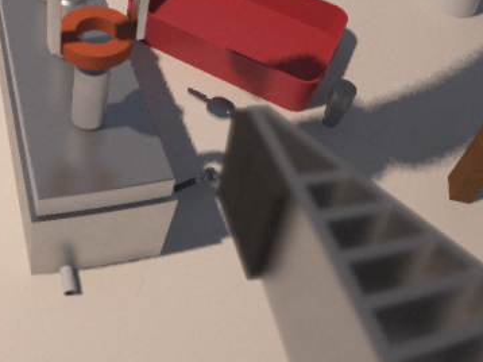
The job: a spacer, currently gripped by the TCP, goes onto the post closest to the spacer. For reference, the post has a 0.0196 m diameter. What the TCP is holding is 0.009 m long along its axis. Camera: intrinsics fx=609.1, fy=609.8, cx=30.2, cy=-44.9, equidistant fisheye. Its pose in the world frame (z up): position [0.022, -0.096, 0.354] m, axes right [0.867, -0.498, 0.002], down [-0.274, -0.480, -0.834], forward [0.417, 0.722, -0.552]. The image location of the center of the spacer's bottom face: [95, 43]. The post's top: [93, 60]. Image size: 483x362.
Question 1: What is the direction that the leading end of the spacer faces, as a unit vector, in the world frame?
[0.04, -0.02, -1.00]
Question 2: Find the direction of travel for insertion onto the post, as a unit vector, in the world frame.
[0.00, 0.00, -1.00]
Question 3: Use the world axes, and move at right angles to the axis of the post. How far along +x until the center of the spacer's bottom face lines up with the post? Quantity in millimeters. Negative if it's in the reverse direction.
0
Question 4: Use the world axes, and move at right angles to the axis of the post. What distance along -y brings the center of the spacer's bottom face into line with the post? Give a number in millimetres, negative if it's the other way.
-1
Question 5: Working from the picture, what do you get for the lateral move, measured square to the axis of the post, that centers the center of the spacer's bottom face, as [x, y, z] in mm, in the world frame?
[0.4, 1.0, 0.0]
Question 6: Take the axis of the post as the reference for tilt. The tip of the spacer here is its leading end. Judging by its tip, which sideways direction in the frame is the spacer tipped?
Right
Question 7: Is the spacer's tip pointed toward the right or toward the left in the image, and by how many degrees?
Toward the right, 2°
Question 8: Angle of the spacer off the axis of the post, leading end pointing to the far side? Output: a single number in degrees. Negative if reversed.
1
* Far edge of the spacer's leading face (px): [97, 19]
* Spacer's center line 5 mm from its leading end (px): [95, 36]
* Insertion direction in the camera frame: [0.00, 0.83, 0.55]
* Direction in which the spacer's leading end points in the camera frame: [0.04, 0.83, 0.56]
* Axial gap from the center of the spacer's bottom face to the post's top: 13 mm
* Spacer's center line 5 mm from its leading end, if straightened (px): [96, 36]
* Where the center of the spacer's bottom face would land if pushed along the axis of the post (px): [93, 62]
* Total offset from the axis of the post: 1 mm
